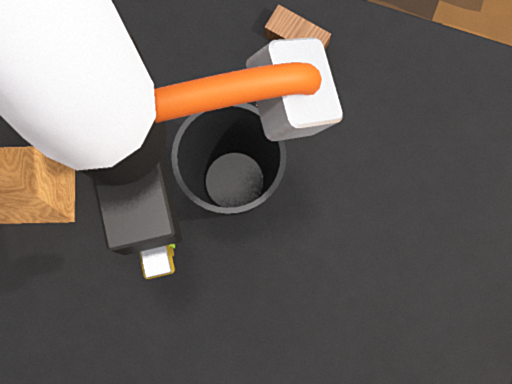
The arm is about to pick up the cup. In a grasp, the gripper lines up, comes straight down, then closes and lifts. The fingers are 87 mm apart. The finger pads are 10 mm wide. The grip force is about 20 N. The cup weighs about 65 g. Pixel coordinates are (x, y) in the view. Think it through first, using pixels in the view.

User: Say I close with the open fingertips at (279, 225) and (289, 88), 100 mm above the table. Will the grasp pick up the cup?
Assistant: Way in: clear.
The fingers overlap it by 3 mm from their tips.
They meet a corner or a slope.
That's too steep for friction to hold.
Answer: No.
